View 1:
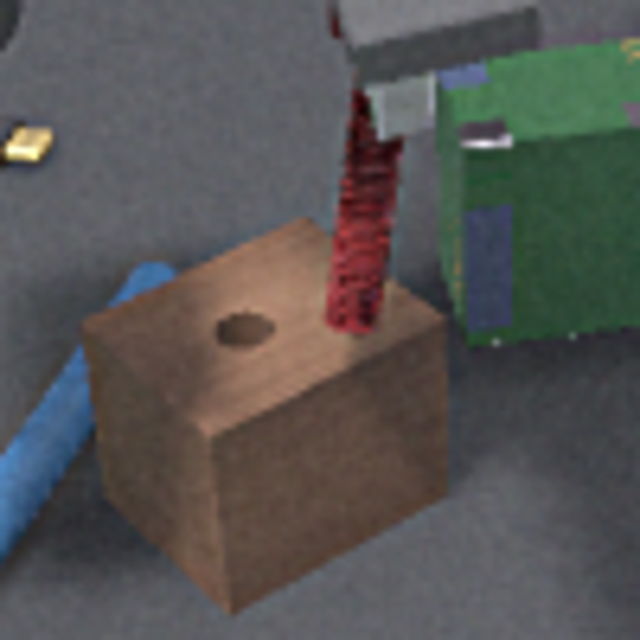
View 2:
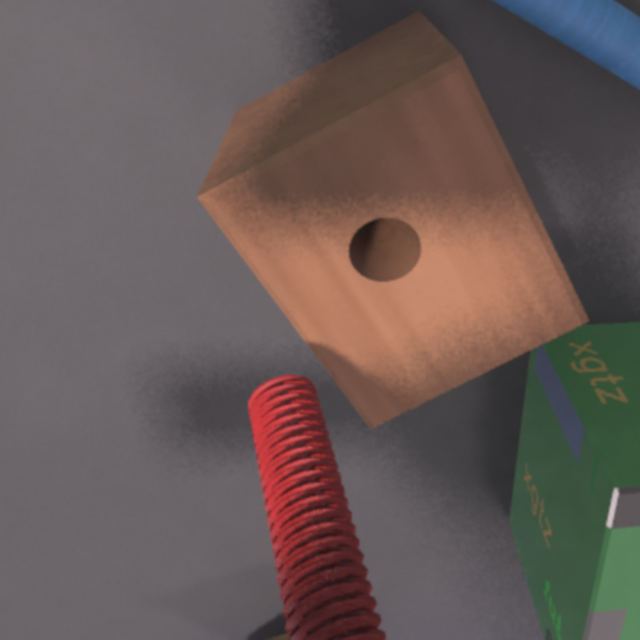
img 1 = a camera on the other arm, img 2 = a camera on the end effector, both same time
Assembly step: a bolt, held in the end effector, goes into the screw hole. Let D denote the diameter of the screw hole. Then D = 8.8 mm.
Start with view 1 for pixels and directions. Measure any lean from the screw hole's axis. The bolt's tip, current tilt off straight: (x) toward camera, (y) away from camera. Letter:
x
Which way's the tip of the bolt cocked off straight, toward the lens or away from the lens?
Toward
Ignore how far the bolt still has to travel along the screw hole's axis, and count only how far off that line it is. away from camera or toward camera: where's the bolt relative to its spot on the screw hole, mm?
toward camera, 11.1 mm
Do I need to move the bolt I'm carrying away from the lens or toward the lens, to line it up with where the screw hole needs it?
I need to move it away from the lens.
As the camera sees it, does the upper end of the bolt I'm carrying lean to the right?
Yes
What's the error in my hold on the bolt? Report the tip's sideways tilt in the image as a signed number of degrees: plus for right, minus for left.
-10°
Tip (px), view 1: [351, 324]
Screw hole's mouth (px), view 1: [243, 330]
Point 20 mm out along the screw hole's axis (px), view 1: [232, 213]
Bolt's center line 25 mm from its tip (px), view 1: [373, 148]
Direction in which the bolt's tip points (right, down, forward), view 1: [-0.11, 0.90, 0.43]
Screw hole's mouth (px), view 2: [385, 250]
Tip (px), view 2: [282, 396]
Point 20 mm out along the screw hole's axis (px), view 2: [404, 357]
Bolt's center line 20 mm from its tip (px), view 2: [322, 575]
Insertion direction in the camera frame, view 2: [-0.12, -0.39, 0.91]
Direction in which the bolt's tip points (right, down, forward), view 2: [-0.34, -0.55, 0.77]
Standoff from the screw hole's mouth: 8.0 mm
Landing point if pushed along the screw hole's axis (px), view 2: [286, 352]
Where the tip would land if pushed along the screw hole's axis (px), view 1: [354, 370]
